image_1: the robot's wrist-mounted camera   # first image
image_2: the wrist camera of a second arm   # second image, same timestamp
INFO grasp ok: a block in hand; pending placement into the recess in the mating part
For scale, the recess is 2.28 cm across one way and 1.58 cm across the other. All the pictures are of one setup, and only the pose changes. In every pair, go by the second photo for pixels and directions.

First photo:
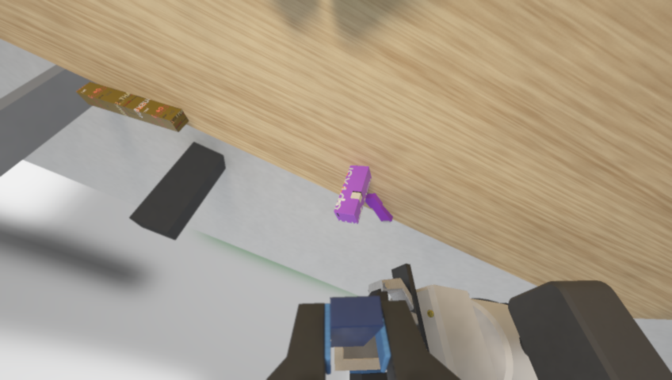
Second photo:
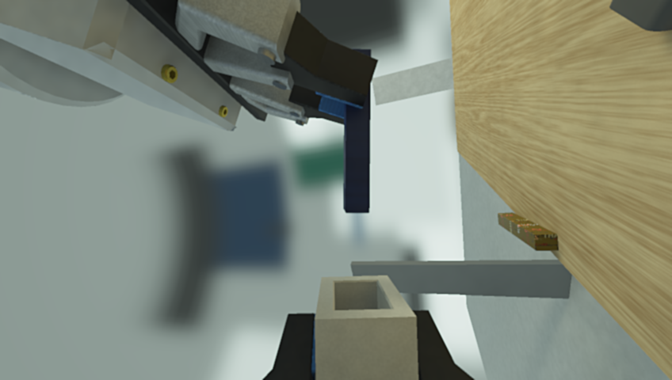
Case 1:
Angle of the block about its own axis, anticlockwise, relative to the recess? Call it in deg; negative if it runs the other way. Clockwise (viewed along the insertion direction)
0
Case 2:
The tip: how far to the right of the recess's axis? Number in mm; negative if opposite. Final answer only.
-0.6
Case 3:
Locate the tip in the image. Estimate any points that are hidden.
(355, 211)
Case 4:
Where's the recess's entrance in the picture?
(358, 292)

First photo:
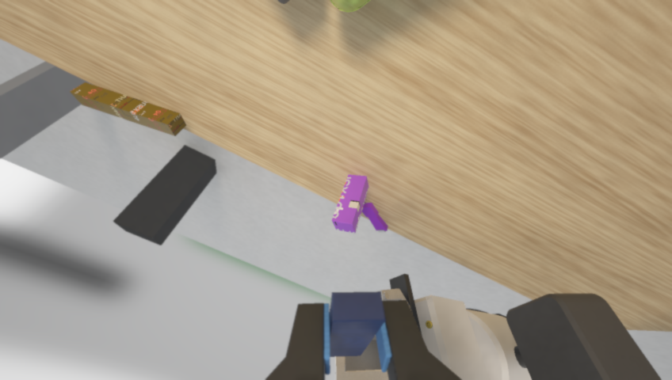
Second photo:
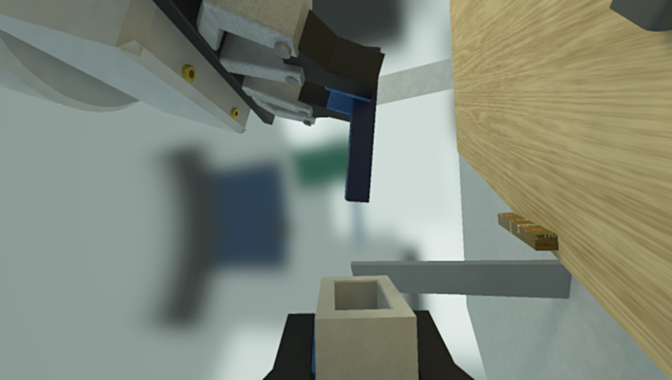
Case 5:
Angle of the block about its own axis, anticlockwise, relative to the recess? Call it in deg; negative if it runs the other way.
0
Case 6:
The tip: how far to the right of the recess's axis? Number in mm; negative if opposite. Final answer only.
-0.3
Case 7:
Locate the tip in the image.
(355, 201)
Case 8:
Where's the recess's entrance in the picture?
(358, 292)

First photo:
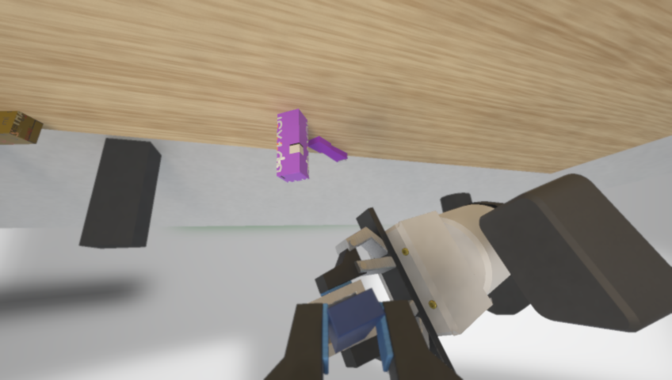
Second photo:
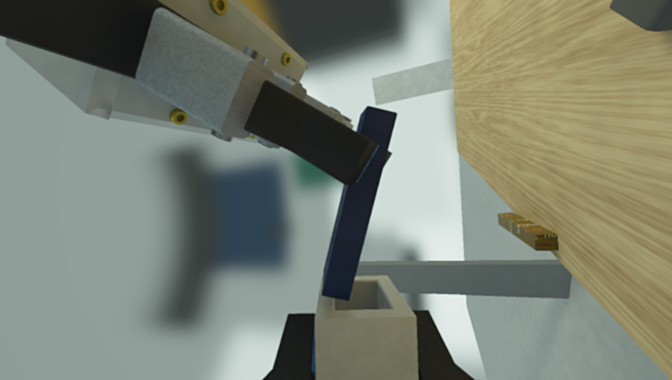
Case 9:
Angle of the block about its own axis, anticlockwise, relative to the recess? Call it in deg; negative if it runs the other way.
1
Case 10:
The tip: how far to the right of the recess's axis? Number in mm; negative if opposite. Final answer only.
-7.8
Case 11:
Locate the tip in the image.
(334, 284)
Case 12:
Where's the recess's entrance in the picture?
(358, 292)

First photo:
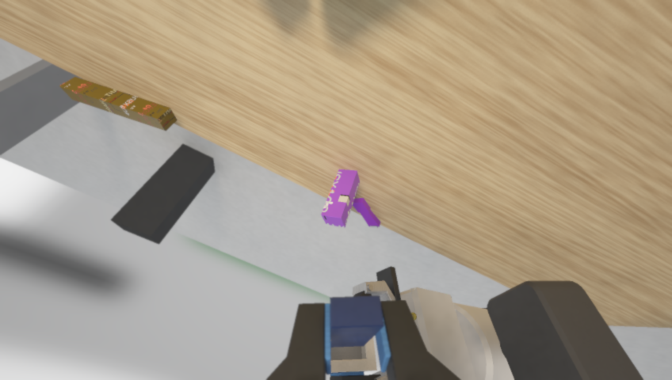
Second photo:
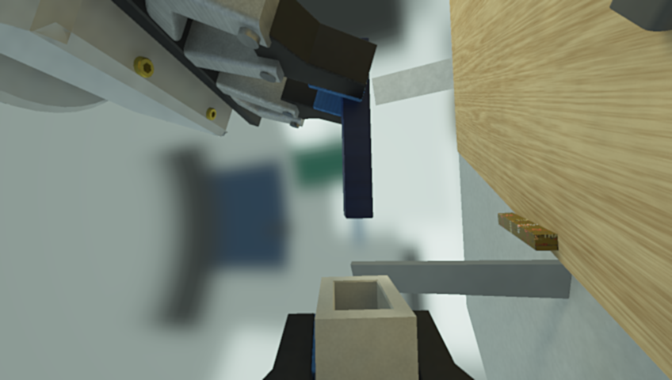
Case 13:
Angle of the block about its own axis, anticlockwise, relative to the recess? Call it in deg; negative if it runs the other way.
0
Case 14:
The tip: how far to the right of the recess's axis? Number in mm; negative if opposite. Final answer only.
0.0
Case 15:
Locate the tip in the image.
(357, 216)
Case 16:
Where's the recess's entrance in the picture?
(358, 292)

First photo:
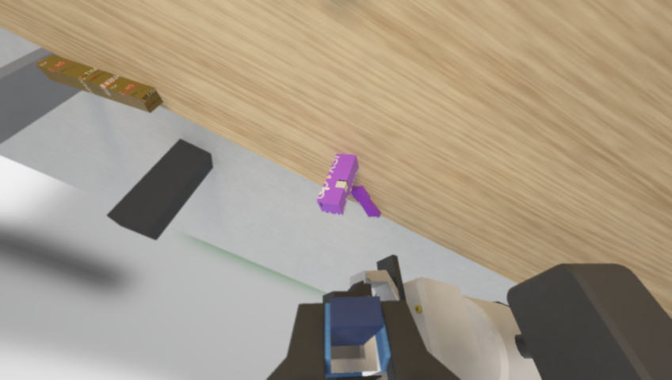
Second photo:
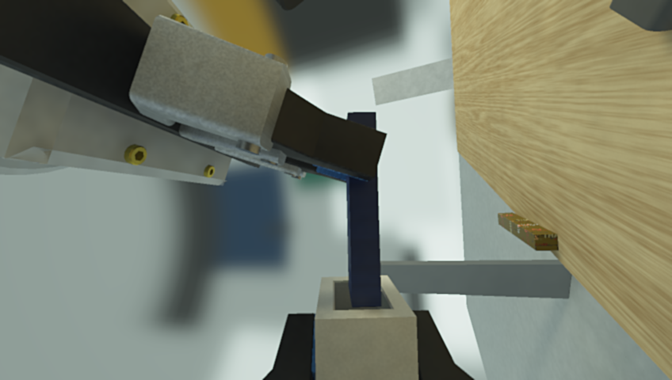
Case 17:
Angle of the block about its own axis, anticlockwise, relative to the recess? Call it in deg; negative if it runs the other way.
0
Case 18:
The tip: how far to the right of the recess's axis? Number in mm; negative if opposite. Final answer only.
1.4
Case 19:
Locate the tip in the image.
(363, 296)
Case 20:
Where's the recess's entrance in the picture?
(358, 292)

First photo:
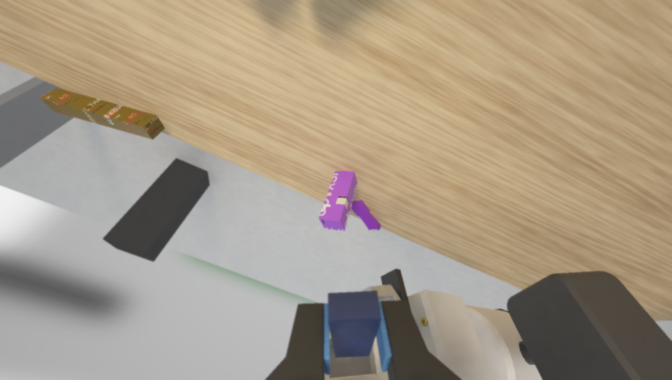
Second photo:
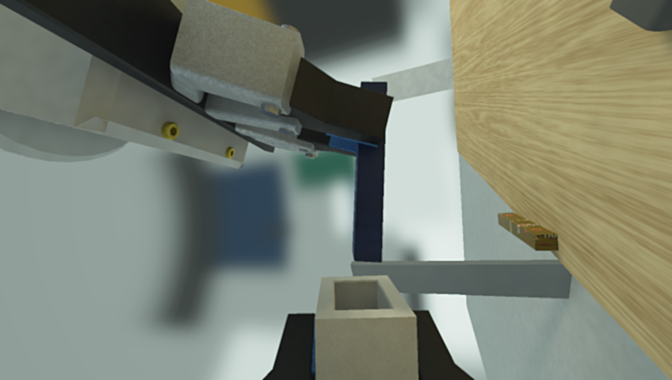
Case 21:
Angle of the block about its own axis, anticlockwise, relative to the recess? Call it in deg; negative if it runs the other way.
-3
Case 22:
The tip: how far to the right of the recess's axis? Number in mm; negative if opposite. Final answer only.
2.5
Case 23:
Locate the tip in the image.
(365, 256)
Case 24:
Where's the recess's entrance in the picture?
(358, 292)
